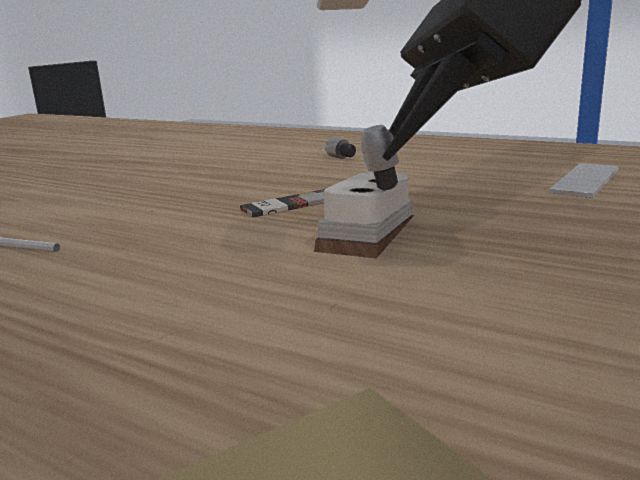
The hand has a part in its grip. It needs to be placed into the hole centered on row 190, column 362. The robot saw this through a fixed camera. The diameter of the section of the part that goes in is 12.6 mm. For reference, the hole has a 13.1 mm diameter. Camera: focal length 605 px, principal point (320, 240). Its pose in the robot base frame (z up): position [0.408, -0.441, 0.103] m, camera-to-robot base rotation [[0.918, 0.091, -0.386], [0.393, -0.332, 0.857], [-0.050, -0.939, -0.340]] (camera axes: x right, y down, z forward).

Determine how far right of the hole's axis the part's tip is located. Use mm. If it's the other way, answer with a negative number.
15.1
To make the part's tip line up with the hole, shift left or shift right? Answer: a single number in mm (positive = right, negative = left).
-15.1
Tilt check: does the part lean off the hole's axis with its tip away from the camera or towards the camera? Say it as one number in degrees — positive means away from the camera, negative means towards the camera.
10
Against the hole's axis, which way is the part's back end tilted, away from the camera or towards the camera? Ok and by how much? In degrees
10° towards
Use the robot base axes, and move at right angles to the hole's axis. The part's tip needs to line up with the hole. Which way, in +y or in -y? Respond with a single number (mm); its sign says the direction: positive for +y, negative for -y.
-6.6
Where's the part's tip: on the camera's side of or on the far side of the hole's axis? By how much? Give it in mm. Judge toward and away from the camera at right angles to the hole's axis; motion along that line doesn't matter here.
Can't tell exactly from this view: somewhere between 6.0 mm to the camera's side and 7.0 mm to the far side. A closer look or another angle would help.
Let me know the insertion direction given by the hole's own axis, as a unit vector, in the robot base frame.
[0.00, -0.09, -1.00]
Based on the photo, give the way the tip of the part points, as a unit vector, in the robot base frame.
[0.18, 0.15, -0.97]
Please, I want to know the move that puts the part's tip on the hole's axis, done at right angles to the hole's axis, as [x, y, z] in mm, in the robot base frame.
[-13.8, -6.6, 0.6]
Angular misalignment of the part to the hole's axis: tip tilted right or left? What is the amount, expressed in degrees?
14° right
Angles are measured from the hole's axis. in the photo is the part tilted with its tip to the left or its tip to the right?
right
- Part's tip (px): (388, 187)
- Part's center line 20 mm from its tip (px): (380, 155)
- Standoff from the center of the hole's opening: 1.4 mm
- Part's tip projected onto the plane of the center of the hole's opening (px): (388, 189)
